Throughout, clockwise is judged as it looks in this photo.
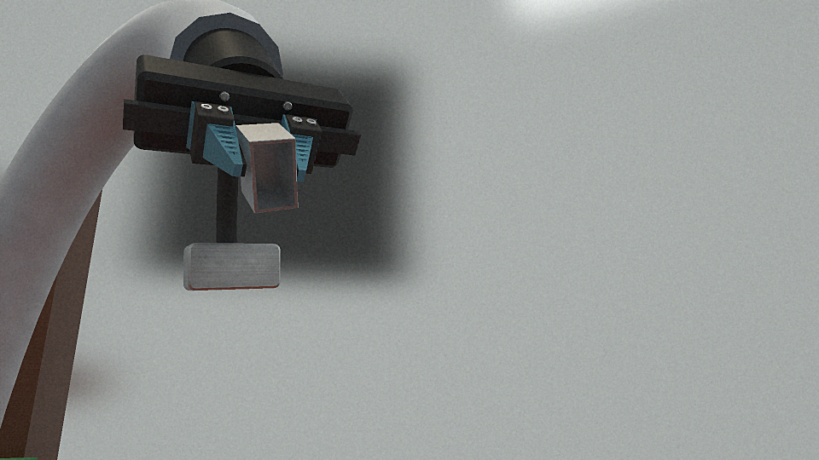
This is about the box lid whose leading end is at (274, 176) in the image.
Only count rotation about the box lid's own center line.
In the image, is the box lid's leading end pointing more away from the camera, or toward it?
Toward
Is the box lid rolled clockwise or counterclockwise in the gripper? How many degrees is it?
Counterclockwise, 11°
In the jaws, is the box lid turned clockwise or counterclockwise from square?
Counterclockwise
